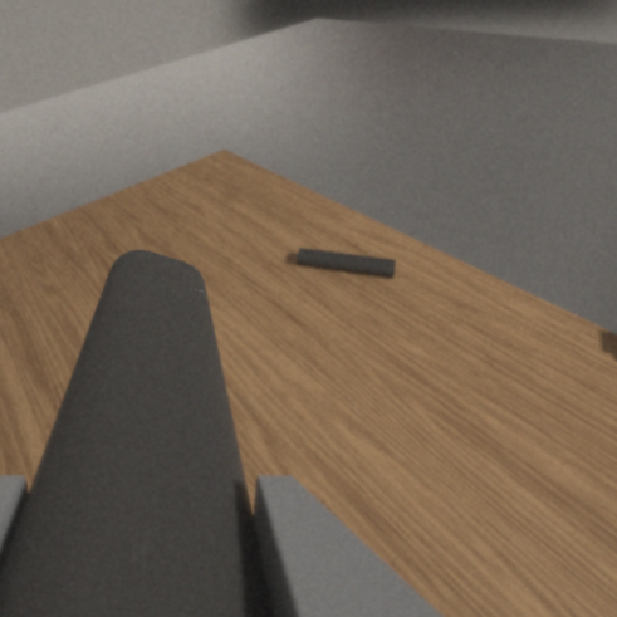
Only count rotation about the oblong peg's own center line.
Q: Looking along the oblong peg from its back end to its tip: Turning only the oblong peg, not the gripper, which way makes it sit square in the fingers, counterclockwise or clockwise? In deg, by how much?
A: 18 deg counterclockwise
